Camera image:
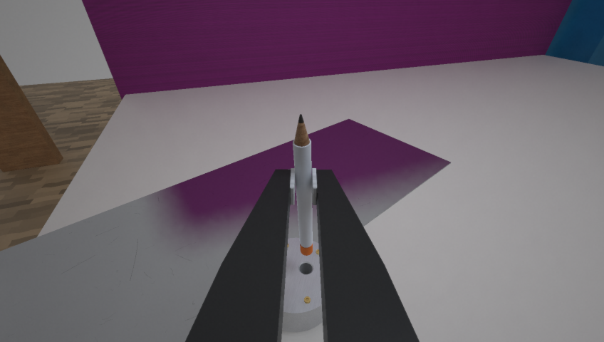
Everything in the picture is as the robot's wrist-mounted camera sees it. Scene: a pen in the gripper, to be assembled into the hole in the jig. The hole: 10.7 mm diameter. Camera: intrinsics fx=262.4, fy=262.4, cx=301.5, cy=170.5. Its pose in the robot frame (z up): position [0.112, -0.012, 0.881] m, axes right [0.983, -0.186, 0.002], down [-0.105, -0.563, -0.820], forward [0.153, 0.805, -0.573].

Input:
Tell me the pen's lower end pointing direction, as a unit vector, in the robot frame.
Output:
[0.06, 0.10, -0.99]
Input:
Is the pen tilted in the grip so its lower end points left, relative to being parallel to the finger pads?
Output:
No
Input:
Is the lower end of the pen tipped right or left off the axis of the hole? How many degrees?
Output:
Right, 2 deg
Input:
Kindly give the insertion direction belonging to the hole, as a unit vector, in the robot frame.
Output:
[0.00, 0.00, -1.00]
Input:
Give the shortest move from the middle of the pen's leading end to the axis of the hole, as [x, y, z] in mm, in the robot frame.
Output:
[0.6, 3.8, 0.0]
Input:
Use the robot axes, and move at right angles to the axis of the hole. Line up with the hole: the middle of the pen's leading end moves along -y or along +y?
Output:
+y
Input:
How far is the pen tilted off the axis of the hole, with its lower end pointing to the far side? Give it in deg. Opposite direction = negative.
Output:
6
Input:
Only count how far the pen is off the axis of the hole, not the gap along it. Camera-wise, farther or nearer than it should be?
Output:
Nearer
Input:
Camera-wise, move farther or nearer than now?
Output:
Farther
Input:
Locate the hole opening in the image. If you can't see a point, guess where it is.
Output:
[305, 267]
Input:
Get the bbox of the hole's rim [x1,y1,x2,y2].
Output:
[299, 262, 312, 273]
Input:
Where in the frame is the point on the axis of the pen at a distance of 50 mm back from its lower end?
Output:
[304, 206]
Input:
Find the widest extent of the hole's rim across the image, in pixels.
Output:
13 px
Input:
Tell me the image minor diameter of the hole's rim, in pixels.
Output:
11 px
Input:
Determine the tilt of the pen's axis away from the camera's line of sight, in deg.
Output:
32 deg
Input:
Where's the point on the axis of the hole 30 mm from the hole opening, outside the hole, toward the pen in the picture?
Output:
[306, 243]
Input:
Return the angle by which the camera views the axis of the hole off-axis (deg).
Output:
35 deg
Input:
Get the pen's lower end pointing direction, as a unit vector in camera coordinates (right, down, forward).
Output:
[0.04, 0.75, 0.66]
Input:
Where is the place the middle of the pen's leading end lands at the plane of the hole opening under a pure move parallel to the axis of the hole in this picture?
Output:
[306, 271]
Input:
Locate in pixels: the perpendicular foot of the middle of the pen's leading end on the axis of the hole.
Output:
[306, 246]
